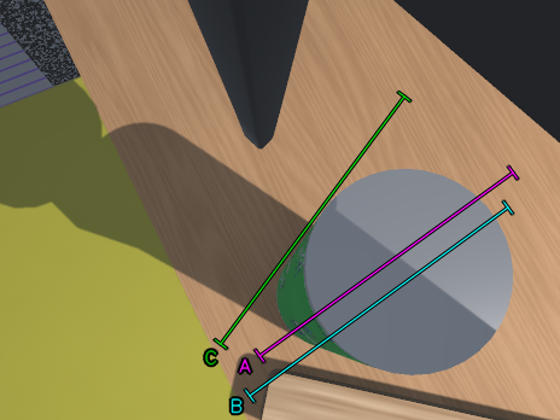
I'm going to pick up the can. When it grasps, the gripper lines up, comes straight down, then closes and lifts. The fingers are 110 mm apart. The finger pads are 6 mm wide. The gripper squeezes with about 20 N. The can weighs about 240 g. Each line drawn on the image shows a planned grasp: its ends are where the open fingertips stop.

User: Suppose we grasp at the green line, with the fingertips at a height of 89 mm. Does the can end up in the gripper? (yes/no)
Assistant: no
